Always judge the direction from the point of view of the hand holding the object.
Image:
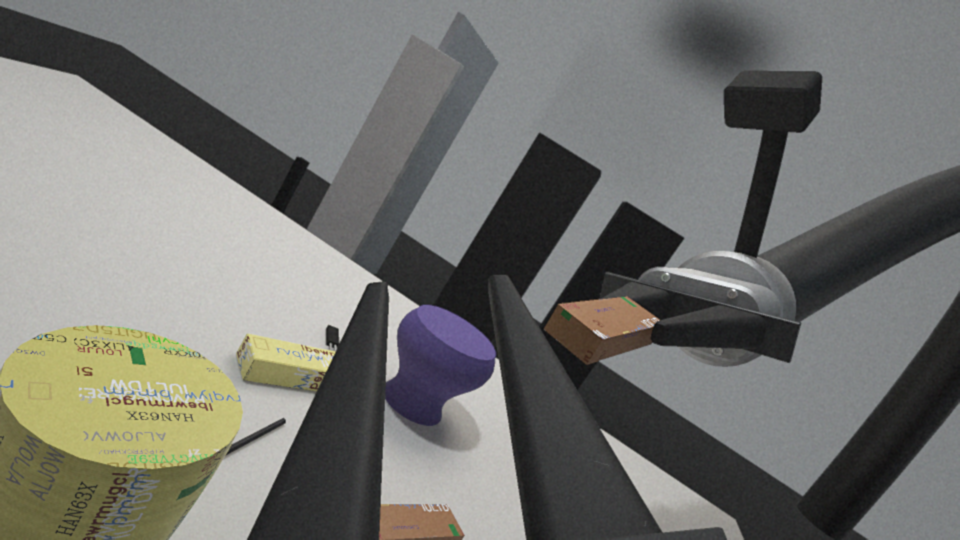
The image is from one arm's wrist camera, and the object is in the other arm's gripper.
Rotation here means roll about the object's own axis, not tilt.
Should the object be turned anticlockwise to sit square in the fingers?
no

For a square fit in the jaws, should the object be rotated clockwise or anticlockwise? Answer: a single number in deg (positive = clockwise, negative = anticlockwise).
20
